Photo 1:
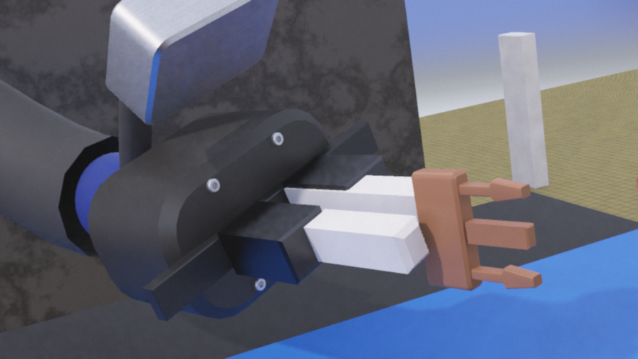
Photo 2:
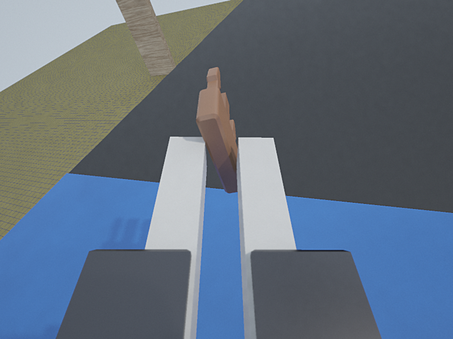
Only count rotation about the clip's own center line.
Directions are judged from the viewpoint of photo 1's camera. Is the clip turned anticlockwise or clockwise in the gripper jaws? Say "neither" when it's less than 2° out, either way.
Clockwise
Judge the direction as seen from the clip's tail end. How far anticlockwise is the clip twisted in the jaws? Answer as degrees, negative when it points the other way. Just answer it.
16
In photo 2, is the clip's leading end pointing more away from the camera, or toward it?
Away
